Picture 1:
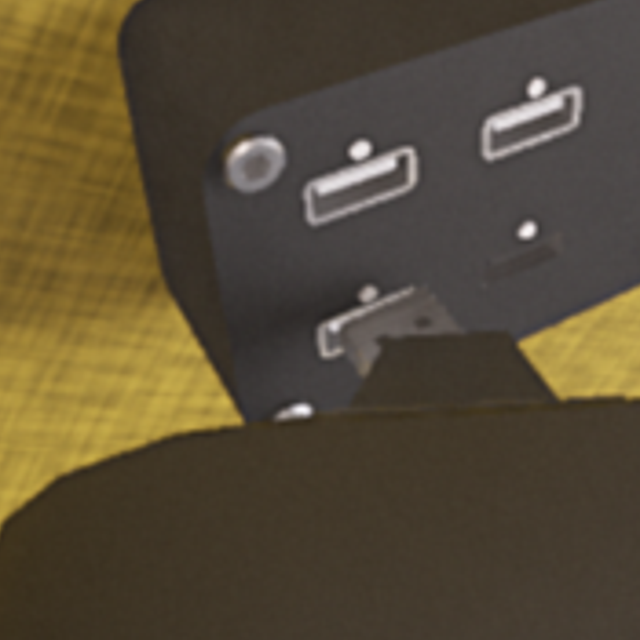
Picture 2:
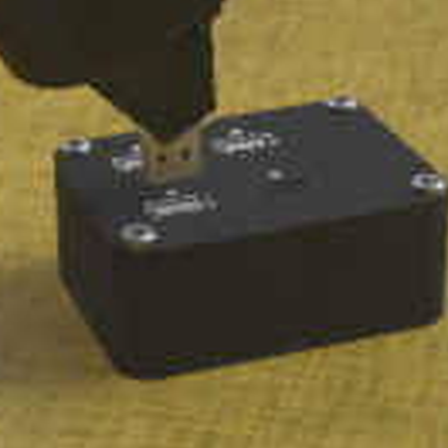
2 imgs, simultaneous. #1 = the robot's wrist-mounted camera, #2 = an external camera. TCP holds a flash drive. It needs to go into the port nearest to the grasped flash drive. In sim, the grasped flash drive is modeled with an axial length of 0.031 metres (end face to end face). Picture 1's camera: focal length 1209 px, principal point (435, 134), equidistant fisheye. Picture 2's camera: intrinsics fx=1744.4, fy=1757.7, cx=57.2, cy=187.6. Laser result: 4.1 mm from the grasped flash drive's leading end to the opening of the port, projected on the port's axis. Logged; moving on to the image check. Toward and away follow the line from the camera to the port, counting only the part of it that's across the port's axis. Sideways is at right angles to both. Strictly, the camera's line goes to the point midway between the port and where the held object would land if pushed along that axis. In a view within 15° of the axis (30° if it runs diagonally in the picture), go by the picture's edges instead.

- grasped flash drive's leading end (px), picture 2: (171, 177)
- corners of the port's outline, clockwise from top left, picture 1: (322, 327), (412, 291), (413, 318), (325, 354)
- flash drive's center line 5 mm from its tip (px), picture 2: (170, 155)
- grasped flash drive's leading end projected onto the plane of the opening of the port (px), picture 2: (171, 194)
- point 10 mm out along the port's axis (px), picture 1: (407, 374)
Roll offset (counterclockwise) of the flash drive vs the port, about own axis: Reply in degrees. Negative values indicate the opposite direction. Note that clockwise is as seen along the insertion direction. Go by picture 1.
3
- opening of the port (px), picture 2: (180, 205)
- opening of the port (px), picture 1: (369, 323)
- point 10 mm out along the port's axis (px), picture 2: (179, 161)
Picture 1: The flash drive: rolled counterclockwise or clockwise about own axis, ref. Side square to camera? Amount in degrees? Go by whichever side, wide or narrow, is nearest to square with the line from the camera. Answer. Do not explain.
clockwise, 20 degrees
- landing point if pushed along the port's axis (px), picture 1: (367, 295)
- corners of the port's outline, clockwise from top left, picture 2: (147, 205), (204, 195), (213, 205), (155, 215)
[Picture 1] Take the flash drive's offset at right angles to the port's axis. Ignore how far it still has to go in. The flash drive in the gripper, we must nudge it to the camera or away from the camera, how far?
Away from the camera, 4.8 mm.
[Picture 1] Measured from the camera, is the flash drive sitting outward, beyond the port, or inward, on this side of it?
Inward
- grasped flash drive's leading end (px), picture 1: (382, 315)
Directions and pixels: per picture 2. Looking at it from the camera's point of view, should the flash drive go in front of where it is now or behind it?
front
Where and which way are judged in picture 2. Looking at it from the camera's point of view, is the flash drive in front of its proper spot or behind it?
behind
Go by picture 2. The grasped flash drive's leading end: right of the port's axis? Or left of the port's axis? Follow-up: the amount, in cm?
left, 0.17 cm
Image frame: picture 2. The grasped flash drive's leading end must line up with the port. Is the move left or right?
right
